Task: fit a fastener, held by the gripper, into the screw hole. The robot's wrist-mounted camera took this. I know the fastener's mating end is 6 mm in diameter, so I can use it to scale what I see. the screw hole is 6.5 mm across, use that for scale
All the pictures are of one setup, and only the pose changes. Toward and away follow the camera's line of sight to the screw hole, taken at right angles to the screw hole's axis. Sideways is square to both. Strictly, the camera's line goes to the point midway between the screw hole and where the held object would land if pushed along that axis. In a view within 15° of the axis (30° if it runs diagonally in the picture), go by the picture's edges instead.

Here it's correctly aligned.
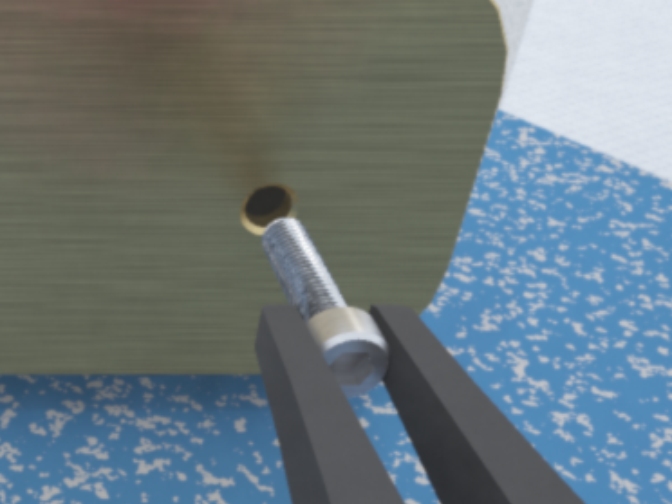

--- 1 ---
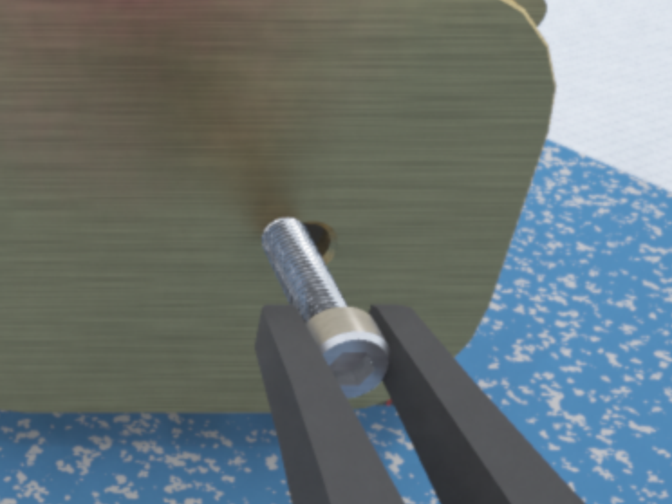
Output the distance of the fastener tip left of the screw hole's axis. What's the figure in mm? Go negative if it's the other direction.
2.1

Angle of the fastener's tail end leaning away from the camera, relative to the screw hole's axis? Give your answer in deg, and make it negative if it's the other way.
0.0

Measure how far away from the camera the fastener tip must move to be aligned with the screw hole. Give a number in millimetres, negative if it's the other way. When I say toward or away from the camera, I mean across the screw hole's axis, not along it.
4.2
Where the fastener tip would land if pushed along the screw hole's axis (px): [281, 231]

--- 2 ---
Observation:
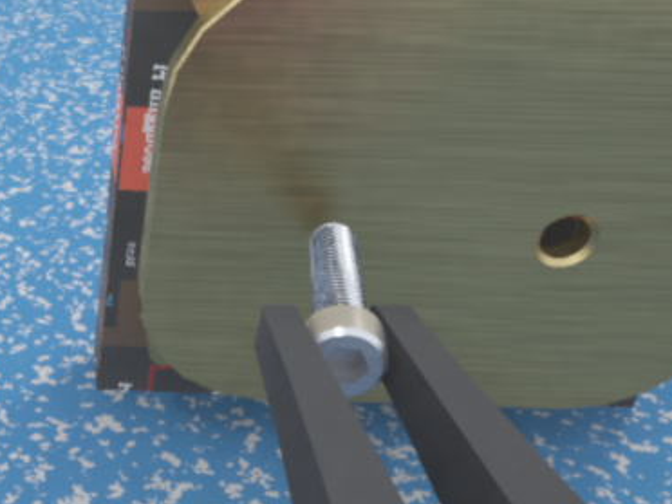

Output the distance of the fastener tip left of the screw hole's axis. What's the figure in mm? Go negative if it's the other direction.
24.2

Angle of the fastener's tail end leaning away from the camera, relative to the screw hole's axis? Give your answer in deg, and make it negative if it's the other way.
-7.8

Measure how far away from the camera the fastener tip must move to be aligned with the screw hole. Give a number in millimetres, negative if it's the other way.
21.8
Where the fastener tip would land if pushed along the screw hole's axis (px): [325, 227]

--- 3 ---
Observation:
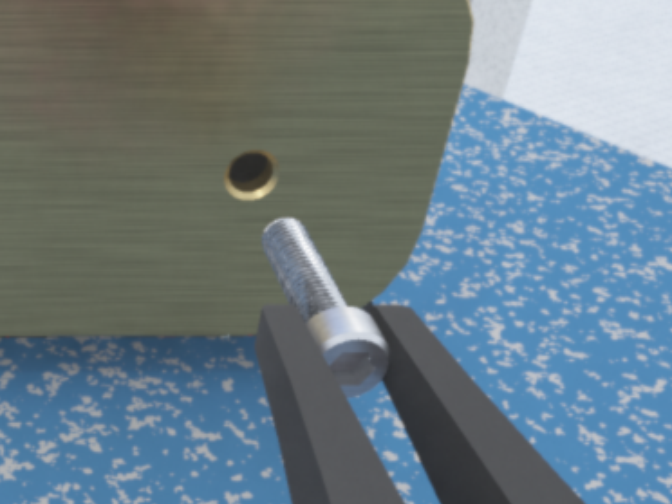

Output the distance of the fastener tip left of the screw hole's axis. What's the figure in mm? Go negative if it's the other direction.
0.0

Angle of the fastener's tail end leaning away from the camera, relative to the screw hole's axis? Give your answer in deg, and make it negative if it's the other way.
0.0

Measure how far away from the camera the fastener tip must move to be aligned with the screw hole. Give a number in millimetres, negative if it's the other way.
0.0
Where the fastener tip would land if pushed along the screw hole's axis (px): [252, 174]

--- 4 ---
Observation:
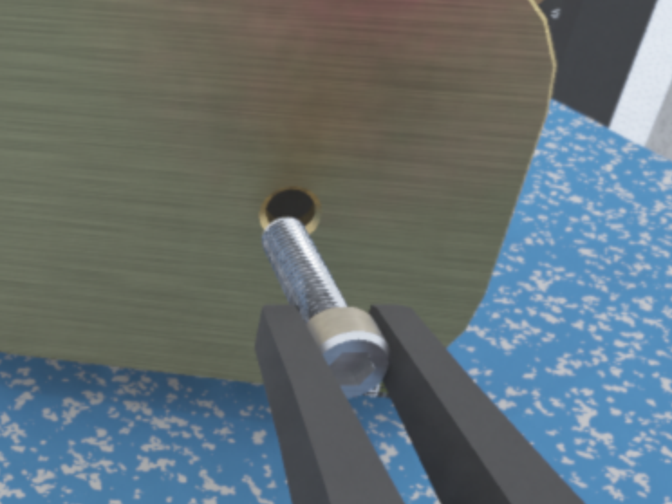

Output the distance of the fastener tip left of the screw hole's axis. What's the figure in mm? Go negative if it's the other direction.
1.3

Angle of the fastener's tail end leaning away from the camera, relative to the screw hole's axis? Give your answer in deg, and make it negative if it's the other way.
3.1

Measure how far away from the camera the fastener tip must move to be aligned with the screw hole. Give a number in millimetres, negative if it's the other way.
-1.4
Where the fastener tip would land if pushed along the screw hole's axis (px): [281, 224]
